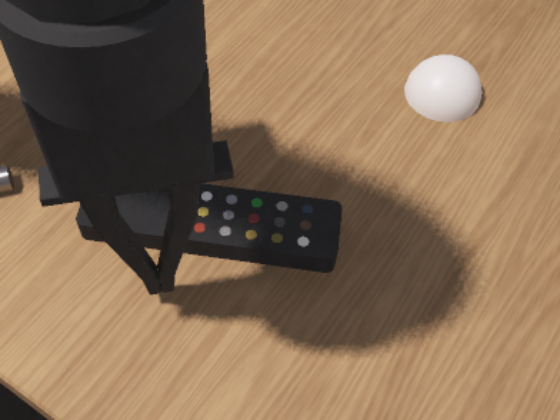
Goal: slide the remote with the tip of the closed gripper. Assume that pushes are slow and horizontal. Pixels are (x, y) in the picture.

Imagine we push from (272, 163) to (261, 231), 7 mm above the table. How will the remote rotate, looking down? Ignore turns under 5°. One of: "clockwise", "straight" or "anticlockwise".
clockwise
